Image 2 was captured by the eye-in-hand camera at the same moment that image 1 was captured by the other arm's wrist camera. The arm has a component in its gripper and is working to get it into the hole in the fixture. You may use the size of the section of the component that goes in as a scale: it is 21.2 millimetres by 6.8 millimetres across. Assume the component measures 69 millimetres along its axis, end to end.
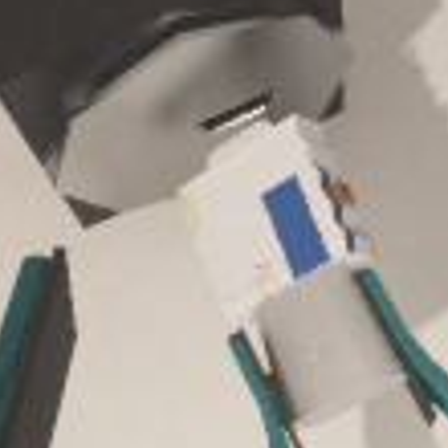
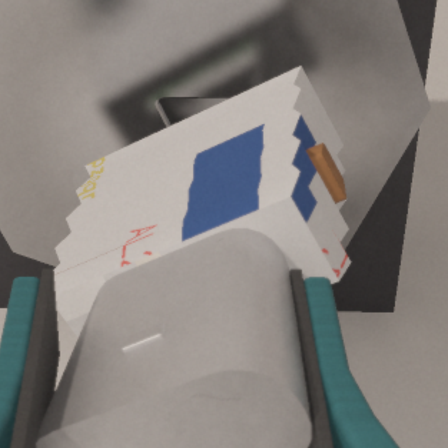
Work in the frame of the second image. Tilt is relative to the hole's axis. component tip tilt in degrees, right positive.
5
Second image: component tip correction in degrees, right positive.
-5
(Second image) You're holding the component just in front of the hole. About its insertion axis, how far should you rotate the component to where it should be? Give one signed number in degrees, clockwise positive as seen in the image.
+30°
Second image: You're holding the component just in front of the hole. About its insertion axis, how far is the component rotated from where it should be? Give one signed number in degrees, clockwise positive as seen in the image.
-30°
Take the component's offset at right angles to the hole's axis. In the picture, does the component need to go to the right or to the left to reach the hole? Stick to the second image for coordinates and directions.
It needs to go to the right.
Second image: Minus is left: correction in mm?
1.8 mm
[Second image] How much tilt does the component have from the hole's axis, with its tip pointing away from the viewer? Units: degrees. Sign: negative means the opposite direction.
1
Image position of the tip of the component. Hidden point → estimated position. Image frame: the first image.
[241, 138]
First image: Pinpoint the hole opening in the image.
[237, 113]
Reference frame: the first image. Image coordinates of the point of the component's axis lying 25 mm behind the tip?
[277, 228]
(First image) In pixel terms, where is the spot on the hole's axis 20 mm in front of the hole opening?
[271, 181]
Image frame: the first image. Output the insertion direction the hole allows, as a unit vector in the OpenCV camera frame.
[-0.43, -0.83, 0.35]
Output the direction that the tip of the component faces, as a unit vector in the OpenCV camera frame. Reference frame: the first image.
[-0.35, -0.86, 0.36]
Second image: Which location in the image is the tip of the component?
[214, 138]
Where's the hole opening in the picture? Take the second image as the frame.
[225, 120]
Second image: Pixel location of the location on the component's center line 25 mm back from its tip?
[201, 222]
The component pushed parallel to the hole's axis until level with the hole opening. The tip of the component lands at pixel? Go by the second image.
[213, 119]
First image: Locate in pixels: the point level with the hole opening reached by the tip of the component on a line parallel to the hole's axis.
[230, 116]
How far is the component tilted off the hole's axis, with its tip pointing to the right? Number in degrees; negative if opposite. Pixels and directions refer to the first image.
5
